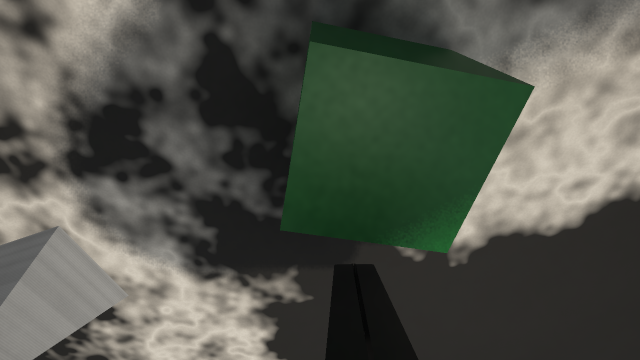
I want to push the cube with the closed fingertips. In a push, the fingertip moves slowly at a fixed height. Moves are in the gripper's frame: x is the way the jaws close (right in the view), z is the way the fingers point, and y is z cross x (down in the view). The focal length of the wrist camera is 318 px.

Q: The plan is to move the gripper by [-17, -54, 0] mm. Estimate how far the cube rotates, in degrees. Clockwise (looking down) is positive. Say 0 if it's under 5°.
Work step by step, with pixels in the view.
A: The push goes from [353, 267] to [301, 129].
In the view, it goes mostly up.
The center of mass is at [375, 129]. Projected to the push's height, it's at [372, 123].
The push's line passes left of the center of mass.
Pushing up, left of the center of mass, turns it clockwise.
Answer: 32

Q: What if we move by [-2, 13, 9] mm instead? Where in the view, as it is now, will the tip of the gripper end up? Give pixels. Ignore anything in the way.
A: [345, 273]

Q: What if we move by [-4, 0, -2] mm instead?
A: [342, 271]

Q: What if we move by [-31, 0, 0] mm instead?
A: [268, 267]
